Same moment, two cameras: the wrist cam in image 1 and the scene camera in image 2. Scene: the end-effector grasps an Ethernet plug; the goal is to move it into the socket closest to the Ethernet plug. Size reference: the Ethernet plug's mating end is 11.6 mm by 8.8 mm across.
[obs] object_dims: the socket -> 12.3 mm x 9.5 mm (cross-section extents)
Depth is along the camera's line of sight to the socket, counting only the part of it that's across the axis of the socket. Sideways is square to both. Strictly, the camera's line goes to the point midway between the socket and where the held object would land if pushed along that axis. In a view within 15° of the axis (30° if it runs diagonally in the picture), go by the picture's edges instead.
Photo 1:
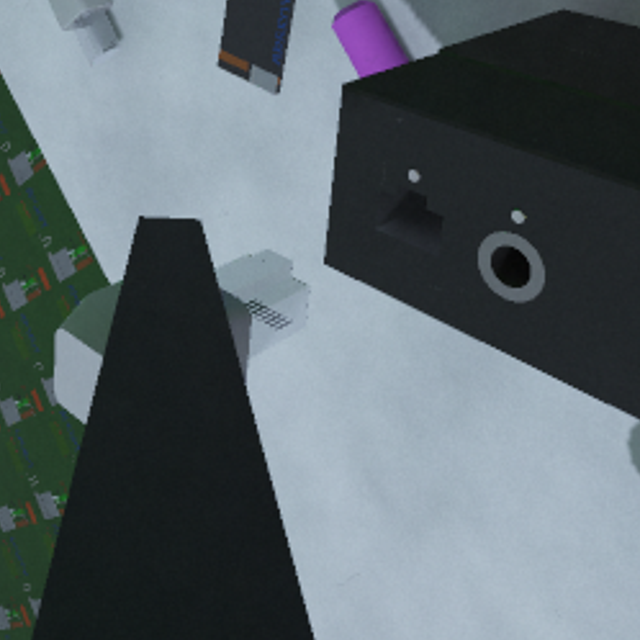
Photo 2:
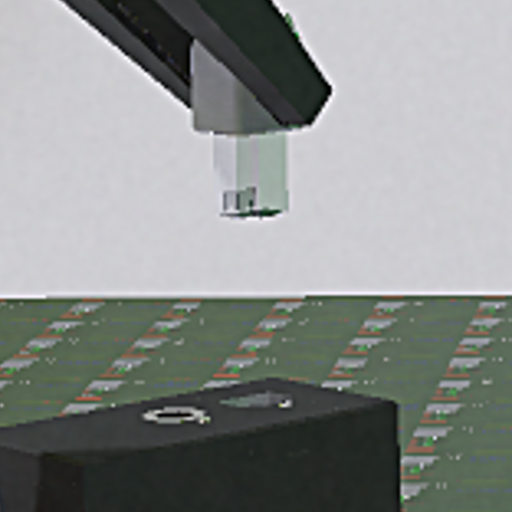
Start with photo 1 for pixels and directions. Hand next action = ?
It's lined up and straight, so guide it straight in.
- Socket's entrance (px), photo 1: [408, 222]
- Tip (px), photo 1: [277, 289]
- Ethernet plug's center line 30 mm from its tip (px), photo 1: [121, 368]
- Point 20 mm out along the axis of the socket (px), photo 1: [335, 260]
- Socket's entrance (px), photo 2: [256, 399]
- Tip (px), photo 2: [251, 213]
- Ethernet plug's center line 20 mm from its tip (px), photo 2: [248, 102]
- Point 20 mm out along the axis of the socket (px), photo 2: [252, 289]
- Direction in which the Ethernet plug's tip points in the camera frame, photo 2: [0.03, 1.00, 0.08]
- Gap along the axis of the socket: 34 mm
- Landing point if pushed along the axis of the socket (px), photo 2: [257, 399]
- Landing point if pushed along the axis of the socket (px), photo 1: [407, 222]

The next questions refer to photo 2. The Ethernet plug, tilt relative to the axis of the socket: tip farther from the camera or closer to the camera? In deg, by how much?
0 deg

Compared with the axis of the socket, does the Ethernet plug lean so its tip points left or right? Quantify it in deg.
0 deg
